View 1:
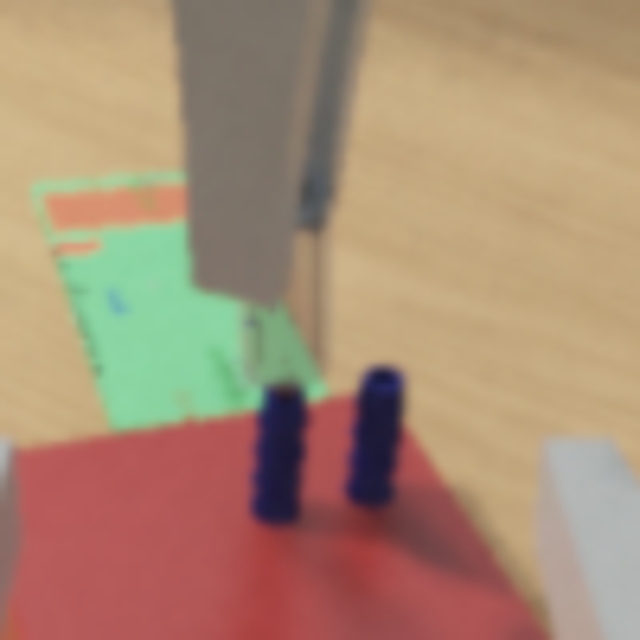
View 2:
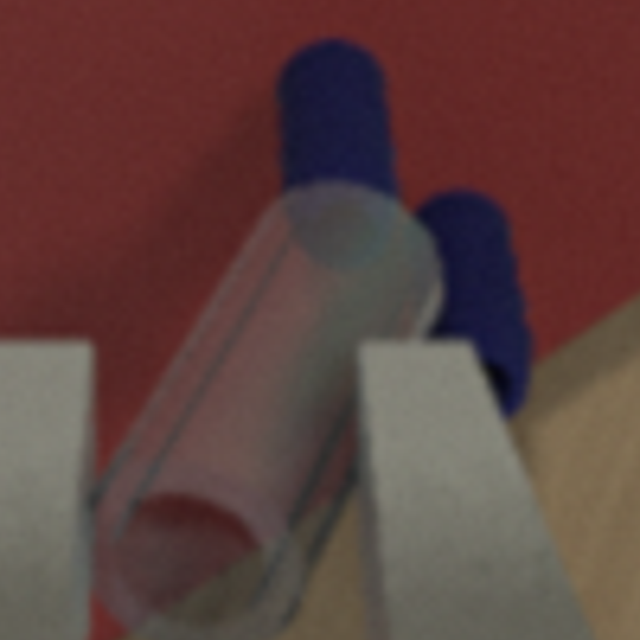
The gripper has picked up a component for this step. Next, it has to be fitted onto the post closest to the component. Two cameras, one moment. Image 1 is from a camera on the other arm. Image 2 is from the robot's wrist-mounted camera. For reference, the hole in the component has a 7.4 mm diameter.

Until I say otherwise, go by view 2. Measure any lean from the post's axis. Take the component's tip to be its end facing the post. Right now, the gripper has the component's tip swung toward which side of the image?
Right
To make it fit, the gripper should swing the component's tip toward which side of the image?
Left
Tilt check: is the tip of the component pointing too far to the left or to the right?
right
